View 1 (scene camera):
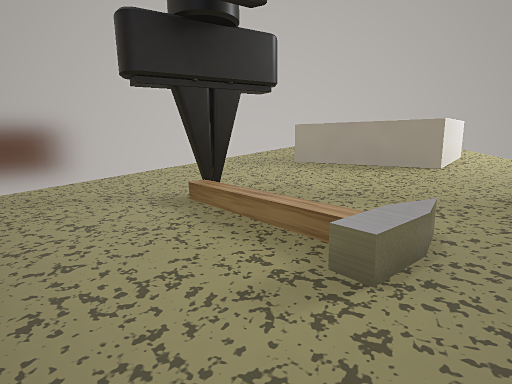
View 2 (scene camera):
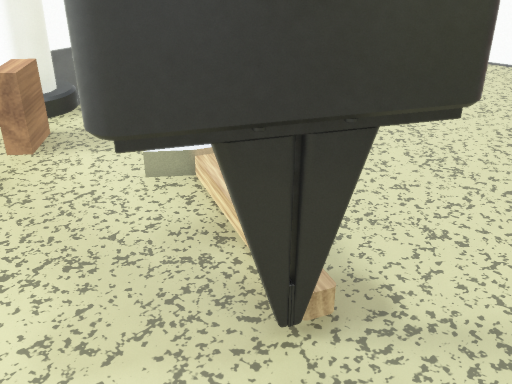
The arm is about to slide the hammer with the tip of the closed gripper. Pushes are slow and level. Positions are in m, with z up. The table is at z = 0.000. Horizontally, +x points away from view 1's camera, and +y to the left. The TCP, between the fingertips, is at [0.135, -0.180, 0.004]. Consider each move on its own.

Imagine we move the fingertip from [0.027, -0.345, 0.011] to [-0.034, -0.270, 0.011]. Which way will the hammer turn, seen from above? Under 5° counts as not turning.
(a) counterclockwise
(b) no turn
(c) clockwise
c

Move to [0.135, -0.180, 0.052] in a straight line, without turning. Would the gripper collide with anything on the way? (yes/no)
no

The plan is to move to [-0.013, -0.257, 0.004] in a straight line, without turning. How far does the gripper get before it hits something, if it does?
About 0.001 m

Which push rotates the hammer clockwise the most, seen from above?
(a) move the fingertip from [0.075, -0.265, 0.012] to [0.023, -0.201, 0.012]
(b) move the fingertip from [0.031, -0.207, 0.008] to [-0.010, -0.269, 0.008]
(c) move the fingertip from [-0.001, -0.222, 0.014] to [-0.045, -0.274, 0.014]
(b)

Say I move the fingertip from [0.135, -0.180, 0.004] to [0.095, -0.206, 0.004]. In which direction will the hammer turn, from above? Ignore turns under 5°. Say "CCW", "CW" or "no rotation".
no rotation
